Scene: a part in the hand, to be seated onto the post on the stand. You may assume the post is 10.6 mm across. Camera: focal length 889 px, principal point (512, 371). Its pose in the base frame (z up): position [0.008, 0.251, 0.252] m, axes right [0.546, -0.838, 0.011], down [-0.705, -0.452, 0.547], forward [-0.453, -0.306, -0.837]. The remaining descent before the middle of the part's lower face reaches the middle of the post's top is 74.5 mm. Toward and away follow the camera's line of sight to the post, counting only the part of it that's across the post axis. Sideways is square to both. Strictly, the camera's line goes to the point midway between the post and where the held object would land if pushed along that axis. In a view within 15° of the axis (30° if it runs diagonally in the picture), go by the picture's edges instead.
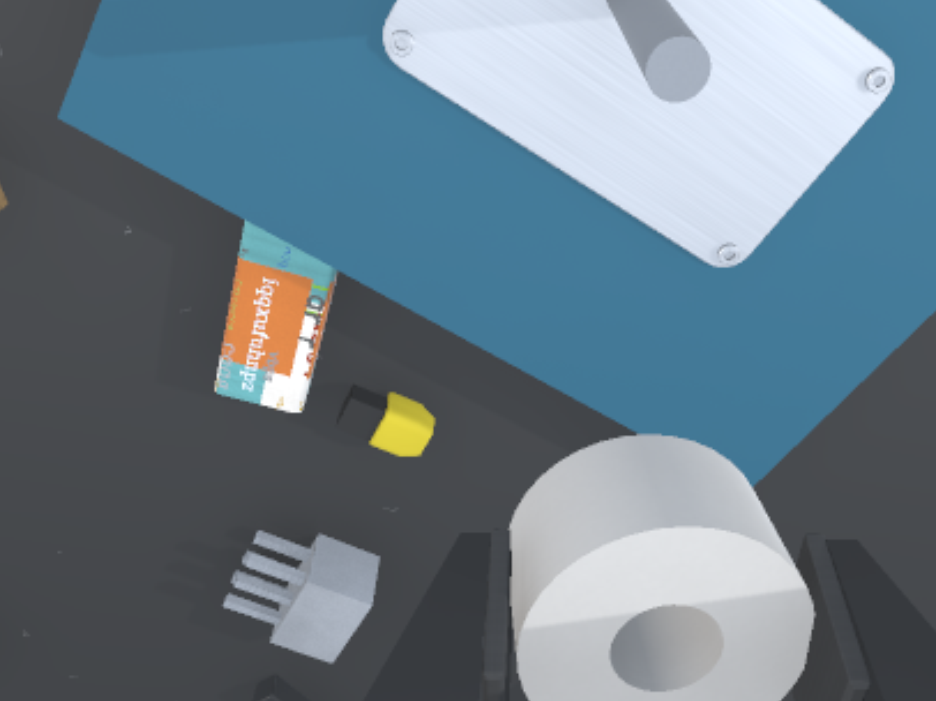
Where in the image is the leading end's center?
(634, 543)
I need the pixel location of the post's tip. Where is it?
(678, 70)
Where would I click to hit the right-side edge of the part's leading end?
(756, 499)
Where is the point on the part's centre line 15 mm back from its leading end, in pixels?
(663, 638)
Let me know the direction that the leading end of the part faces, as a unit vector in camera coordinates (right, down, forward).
[-0.07, -0.45, 0.89]
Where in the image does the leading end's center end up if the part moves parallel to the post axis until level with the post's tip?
(583, 256)
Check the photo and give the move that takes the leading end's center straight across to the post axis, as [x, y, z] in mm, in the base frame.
[35.6, 6.4, 0.0]
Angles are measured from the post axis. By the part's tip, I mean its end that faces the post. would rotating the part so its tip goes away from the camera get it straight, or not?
no
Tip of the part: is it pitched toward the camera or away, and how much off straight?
Away, 5°
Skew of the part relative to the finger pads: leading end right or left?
Left
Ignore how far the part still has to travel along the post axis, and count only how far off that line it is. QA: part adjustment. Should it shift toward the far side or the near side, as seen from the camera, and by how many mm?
Near side, 25.9 mm
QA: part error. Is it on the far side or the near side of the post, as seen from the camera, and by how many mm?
Far side, 25.9 mm
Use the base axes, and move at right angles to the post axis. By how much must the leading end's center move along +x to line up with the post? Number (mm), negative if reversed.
35.6
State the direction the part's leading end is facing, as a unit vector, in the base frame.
[-0.13, -0.01, -0.99]
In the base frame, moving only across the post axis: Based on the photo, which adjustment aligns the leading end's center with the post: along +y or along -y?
+y
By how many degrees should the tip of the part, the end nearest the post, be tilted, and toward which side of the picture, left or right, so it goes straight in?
6° to the right
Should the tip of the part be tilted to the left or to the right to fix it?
The tip should be tilted to the right.
